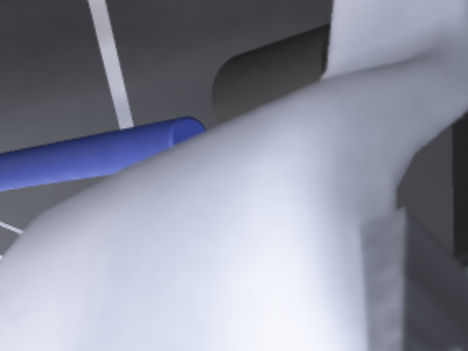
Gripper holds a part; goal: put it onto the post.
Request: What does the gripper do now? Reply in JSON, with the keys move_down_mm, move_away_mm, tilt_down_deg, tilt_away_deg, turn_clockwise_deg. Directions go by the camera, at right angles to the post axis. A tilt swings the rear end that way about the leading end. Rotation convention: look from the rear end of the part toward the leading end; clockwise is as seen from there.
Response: {"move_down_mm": 3.3, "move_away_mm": 6.9, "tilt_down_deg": 3, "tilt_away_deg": 2, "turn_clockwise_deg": 0}
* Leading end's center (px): (252, 100)
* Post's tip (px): (190, 138)
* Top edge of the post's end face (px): (186, 119)
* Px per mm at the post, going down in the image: 7.3
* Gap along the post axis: 24.7 mm
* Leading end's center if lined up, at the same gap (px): (302, 119)
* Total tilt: 3°
